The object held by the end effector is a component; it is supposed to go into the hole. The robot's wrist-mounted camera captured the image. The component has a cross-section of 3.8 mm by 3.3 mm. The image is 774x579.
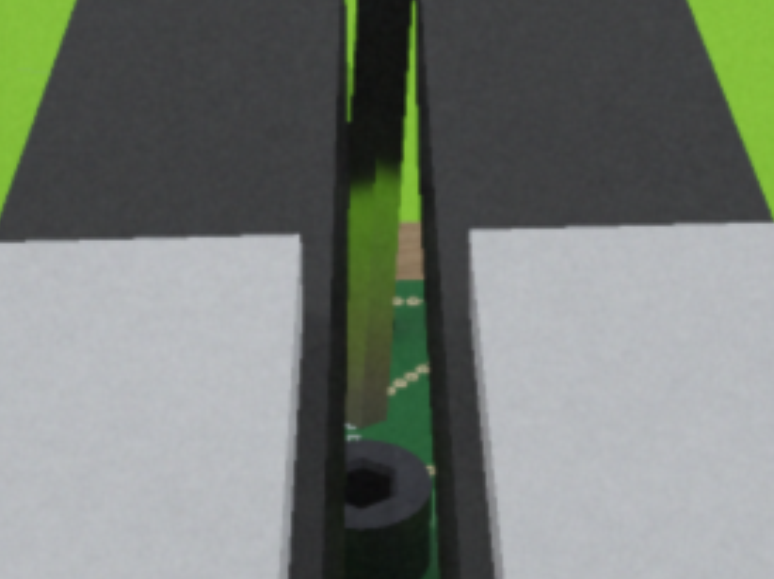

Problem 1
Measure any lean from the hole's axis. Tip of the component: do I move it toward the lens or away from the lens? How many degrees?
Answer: Toward the lens, 3°
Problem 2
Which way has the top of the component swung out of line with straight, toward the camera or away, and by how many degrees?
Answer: Toward the camera, 3°
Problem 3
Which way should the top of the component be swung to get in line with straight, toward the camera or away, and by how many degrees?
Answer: Away from the camera, 3°
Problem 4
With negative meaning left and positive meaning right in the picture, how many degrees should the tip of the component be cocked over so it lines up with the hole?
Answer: 3°
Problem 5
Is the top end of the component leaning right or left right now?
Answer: Right
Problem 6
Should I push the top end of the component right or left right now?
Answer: Left
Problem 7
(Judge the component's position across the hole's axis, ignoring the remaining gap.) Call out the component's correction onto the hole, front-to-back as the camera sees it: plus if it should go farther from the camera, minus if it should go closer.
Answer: +0.8 mm
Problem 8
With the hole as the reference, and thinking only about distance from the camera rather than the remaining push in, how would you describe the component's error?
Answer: Closer to the camera than the target
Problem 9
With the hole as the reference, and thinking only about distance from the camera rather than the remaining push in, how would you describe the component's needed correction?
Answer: Further from the camera
